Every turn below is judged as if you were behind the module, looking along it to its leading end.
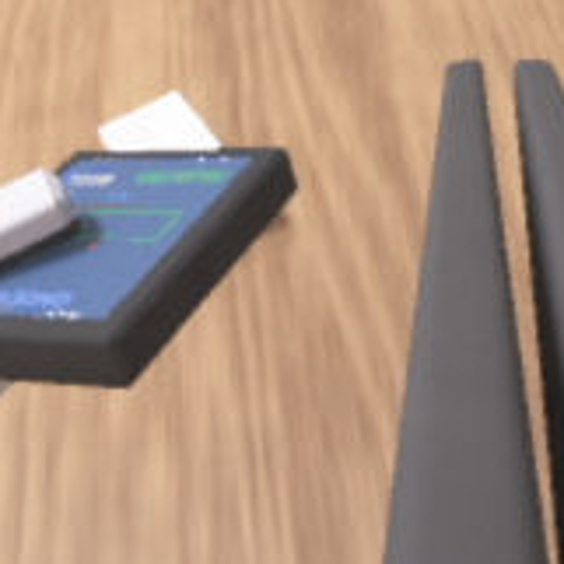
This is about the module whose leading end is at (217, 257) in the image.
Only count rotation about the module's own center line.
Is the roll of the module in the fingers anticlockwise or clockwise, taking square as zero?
anticlockwise
